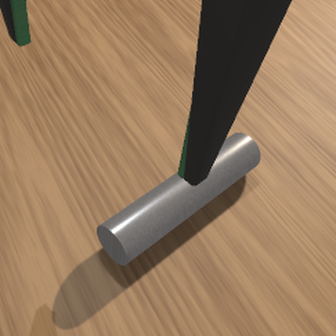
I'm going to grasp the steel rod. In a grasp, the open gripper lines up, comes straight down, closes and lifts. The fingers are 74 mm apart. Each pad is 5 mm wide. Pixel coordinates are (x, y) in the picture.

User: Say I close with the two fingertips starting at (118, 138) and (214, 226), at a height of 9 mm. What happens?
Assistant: It's held firmly, and lifts cleanly.
